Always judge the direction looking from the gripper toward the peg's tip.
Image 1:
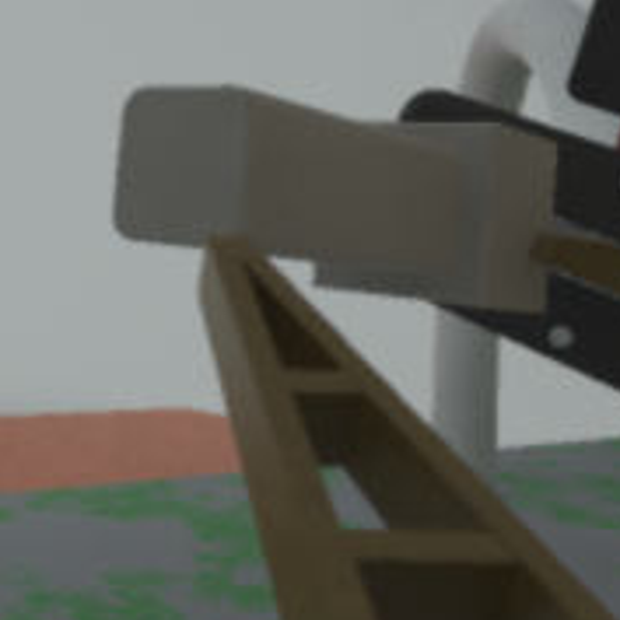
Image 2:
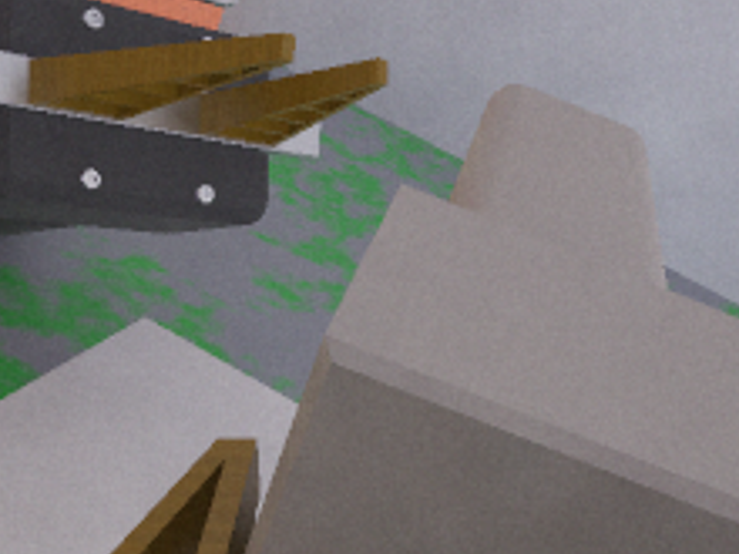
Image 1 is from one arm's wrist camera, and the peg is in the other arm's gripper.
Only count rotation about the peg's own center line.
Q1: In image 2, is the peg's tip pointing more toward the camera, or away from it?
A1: away
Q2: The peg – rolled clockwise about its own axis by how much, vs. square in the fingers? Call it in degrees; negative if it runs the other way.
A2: 19
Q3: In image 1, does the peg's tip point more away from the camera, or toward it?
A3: toward
